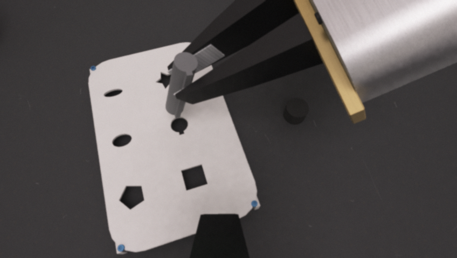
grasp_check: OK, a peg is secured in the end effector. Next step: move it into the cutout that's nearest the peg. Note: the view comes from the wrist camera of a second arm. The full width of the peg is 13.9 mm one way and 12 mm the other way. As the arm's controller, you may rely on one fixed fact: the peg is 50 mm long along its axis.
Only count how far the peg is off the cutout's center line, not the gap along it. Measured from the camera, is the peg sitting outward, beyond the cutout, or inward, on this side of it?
Outward
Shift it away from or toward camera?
Toward
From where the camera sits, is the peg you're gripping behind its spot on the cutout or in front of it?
Behind
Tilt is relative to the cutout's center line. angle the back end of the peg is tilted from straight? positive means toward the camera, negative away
+7°
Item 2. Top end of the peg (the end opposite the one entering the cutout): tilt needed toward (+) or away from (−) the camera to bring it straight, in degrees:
-7°
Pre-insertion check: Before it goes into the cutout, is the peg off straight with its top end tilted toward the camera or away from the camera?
Its top end is tilted 7° toward the camera.
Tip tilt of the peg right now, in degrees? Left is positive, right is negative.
+14°
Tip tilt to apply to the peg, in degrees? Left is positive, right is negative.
-14°
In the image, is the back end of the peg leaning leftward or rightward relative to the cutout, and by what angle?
Rightward, 14°
